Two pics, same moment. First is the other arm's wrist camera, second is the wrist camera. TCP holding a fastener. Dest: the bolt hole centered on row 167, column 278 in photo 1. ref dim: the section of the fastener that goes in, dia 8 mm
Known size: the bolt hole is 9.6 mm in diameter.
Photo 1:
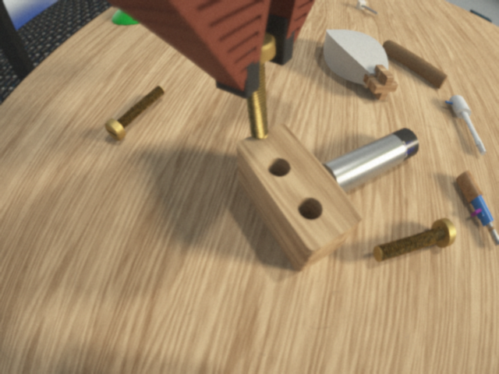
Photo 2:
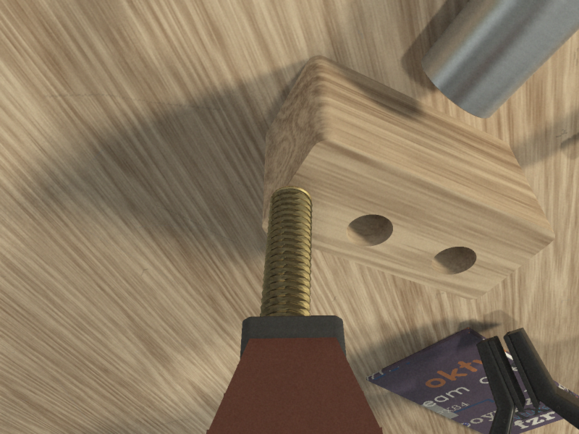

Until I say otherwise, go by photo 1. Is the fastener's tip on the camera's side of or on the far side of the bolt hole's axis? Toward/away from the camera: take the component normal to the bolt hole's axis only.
Far side

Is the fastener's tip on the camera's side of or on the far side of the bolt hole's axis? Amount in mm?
Far side, 16 mm

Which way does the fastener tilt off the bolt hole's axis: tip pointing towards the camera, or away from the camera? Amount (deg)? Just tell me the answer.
Away, 1.6°

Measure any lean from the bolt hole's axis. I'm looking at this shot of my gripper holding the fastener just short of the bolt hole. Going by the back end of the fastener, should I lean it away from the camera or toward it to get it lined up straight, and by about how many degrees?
Away from the camera, 1.6°

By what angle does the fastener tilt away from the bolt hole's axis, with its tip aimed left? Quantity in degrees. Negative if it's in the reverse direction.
-4.2

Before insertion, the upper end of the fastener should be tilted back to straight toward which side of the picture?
Right

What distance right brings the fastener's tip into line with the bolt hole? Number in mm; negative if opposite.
+9
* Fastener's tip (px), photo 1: [259, 133]
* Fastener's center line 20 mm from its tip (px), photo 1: [256, 99]
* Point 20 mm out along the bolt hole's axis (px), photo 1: [283, 133]
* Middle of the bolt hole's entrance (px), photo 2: [369, 230]
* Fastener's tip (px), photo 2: [291, 199]
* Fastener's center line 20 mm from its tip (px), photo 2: [286, 289]
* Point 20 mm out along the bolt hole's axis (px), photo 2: [383, 313]
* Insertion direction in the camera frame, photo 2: [-0.01, -0.71, 0.70]
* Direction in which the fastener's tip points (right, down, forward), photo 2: [0.04, -0.75, 0.66]
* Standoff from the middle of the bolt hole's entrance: 1 mm
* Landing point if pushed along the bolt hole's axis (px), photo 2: [291, 194]
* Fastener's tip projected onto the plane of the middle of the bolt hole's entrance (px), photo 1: [259, 135]

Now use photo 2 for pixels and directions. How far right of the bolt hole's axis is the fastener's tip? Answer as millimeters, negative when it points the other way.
-15

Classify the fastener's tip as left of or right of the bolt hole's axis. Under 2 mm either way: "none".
Left

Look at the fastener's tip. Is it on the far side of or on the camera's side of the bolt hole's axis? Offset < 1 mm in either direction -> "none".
Camera's side

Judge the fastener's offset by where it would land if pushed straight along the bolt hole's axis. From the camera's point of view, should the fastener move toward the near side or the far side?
Toward the far side.
